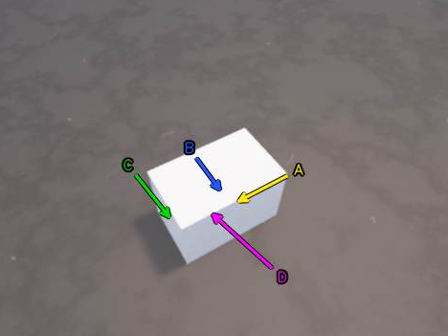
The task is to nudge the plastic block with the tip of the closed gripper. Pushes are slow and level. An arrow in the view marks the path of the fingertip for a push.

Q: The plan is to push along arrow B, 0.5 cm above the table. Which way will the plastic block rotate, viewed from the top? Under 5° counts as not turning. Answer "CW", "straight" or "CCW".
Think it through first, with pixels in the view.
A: The push goes from (196, 158) to (219, 189).
In the view, it goes mostly down.
The center of mass is at (216, 194). Projected to the push's height, it's at (216, 209).
The push's line passes right of the center of mass.
Pushing down, right of the center of mass, turns it clockwise.
Answer: CW
